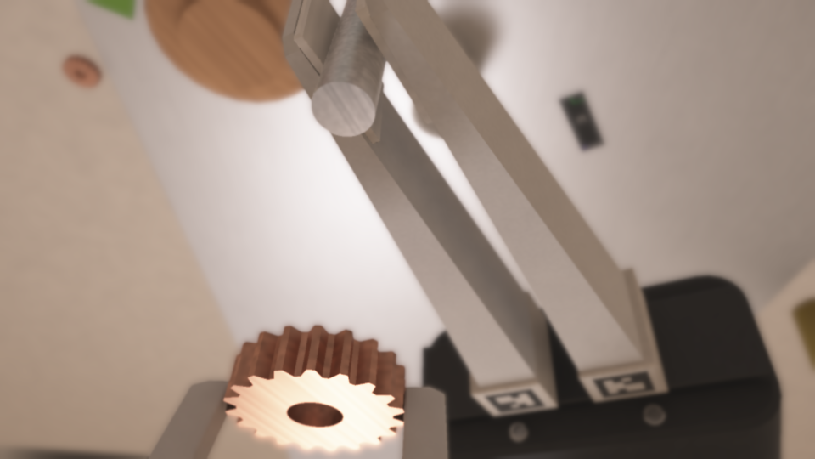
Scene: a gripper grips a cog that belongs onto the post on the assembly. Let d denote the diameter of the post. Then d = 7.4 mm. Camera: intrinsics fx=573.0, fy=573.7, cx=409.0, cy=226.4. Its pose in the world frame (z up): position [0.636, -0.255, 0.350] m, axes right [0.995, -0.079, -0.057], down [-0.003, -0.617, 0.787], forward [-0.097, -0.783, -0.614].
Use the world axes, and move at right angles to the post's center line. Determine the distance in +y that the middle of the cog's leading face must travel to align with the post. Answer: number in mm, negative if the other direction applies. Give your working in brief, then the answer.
Move right ≈ -5.0 mm, along [0.95, -0.31, 0.05]
Move away from the camera ≈ -43.3 mm, along [-0.31, -0.95, 0.09]
y: -5.0 × -0.31 + -43.3 × -0.95 = 42.7 mm
So: 42.7
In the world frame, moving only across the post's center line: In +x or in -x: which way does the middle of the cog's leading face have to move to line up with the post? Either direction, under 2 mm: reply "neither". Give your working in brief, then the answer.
Move right ≈ -5.0 mm, along [0.95, -0.31, 0.05]
Move away from the camera ≈ -43.3 mm, along [-0.31, -0.95, 0.09]
x: -5.0 × 0.95 + -43.3 × -0.31 = 8.7 mm
So: +x
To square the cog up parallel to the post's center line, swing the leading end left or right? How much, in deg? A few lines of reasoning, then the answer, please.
Leading end at (321, 372)
10 mm back along its center line: (312, 434)
If it were straight, that would be at (308, 433)
The difference has a component of 3.5 px right
At about 6.91 px/mm, that's 3.5 / 6.91 = 0.5 mm
Its rear end leans asin(0.5 / 10) = 3° that way, so its leading end points left
So: right, 3°
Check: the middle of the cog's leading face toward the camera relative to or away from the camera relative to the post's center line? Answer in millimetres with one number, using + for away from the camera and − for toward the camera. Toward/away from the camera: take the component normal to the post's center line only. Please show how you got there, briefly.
Leading end at (321, 372), post at (342, 110)
Gap along the axis ≈ 8.9 mm
Pushed straight on, it lands at (331, 324)
Its miss has a component of 203.5 px away from the camera
Scale that way ≈ 4.7 px/mm
Offset = 203.5 / 4.7 = 43.3 mm
So: 43.3
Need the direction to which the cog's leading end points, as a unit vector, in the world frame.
[-0.03, -0.09, -1.00]
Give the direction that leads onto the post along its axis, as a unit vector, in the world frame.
[0.02, -0.10, -0.99]
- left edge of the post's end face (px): (310, 102)
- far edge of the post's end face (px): (338, 135)
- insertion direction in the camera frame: [0.08, -0.72, 0.69]
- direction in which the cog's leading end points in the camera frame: [0.03, -0.73, 0.68]
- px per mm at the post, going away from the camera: 7.2
